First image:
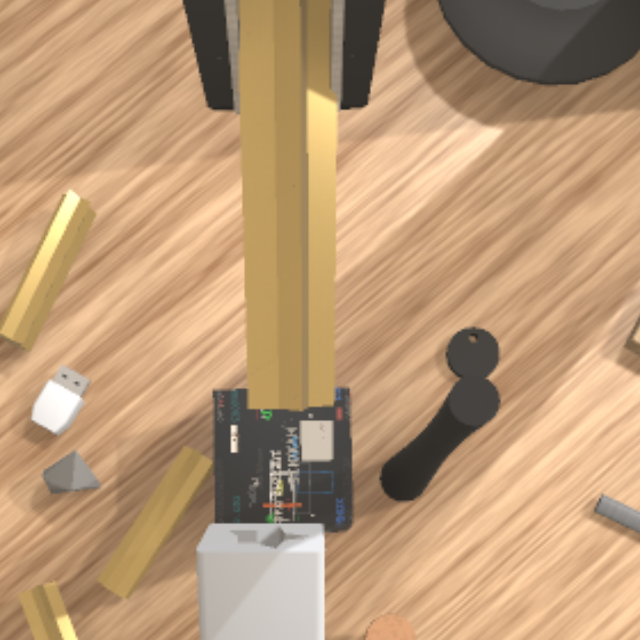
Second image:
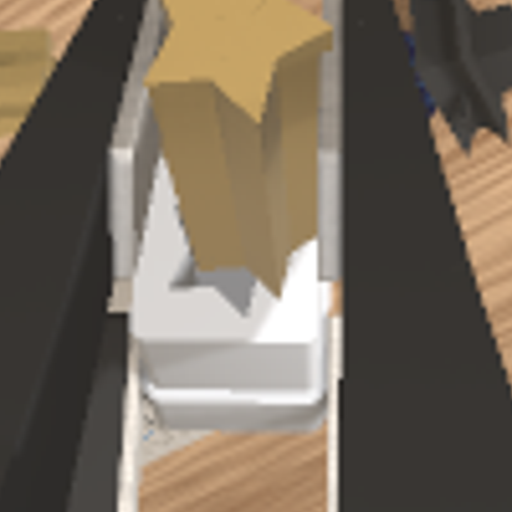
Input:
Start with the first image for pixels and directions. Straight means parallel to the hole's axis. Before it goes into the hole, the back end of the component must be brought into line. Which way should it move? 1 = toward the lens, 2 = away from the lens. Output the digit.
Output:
2

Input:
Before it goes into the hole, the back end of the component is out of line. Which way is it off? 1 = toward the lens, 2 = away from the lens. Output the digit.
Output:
1

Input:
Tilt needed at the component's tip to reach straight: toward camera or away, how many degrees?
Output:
Toward, 2°

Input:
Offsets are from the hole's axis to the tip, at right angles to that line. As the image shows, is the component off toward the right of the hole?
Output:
Yes

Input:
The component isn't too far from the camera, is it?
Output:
No, it isn't.

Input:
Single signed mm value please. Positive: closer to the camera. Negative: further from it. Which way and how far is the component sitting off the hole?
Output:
4.5

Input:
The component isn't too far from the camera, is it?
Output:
No, it isn't.
